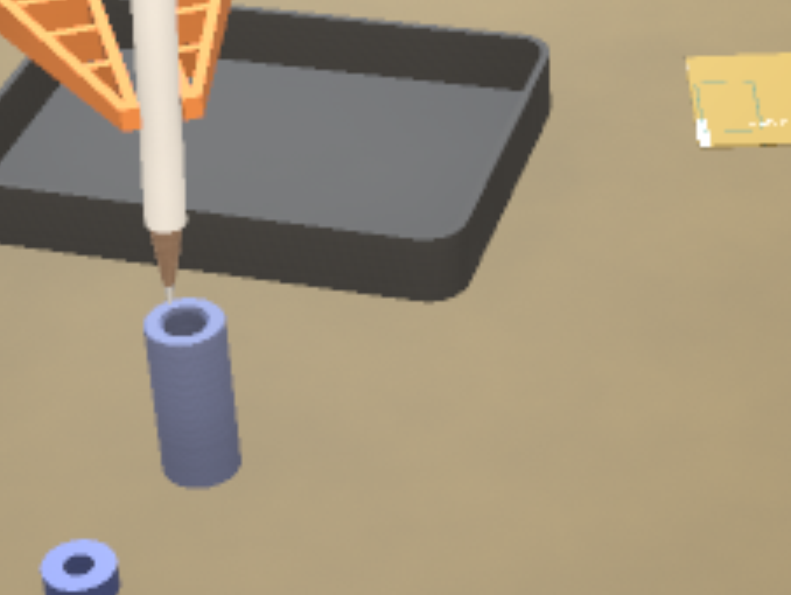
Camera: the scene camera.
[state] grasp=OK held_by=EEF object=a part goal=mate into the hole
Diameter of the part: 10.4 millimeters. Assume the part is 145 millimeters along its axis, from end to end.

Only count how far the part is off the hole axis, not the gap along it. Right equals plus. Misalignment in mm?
-3 mm
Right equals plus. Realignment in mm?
3 mm
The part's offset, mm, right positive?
-3 mm
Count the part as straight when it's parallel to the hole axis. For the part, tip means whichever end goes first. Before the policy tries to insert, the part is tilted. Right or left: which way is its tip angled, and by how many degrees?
Left, 3 degrees
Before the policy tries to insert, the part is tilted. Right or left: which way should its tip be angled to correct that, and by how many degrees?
Right, 3 degrees
